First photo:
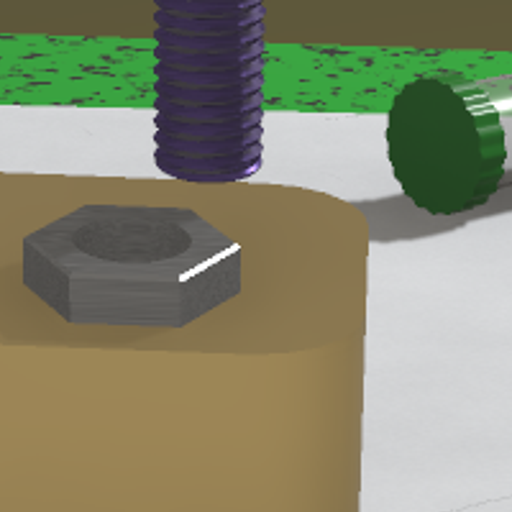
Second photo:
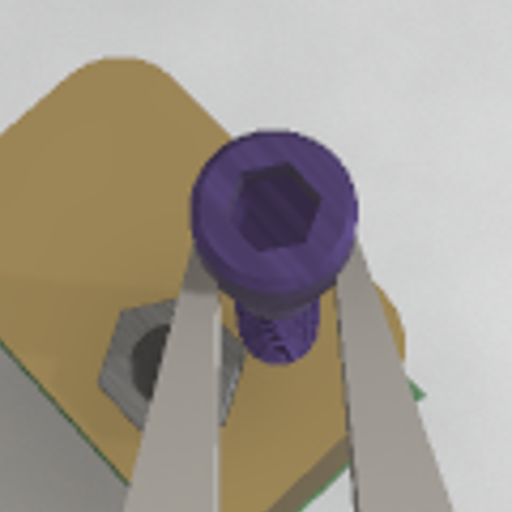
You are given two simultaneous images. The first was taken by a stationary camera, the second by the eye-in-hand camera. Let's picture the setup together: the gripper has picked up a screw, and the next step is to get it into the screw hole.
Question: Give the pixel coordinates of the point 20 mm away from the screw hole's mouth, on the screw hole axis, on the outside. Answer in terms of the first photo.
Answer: x=131, y=56

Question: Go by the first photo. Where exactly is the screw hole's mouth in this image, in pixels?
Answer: x=132, y=239

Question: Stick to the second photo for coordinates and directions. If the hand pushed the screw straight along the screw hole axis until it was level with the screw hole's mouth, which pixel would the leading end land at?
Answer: x=278, y=330

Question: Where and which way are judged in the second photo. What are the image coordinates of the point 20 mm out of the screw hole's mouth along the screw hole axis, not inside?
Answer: x=160, y=339

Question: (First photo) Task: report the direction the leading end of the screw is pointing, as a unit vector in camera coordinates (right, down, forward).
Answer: [-0.06, 0.87, 0.49]

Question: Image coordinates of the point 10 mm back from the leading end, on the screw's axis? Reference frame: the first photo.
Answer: x=209, y=76

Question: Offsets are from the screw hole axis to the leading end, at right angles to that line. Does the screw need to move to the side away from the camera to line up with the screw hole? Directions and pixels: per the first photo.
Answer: No

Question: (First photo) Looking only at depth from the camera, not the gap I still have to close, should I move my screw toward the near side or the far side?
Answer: Toward the near side.

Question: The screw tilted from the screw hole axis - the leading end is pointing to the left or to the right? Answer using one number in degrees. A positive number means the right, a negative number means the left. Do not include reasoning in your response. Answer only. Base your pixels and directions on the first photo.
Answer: 0.0

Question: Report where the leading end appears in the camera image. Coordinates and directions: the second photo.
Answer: x=278, y=326

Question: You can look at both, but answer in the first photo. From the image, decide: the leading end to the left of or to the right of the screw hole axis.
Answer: Right

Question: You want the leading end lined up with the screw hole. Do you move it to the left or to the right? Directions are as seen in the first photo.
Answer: Left

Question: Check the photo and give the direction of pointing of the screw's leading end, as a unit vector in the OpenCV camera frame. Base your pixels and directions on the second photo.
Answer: [0.05, 0.28, 0.96]

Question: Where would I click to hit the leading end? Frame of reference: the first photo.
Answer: x=208, y=164

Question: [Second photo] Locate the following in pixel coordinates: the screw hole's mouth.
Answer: x=171, y=365

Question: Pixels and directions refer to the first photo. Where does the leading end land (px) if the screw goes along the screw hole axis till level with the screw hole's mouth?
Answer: x=208, y=189

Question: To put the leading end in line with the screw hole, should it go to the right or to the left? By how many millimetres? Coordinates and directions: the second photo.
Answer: Left, 16.0 mm

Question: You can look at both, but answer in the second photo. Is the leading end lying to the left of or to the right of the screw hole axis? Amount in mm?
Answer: Right, 16.0 mm
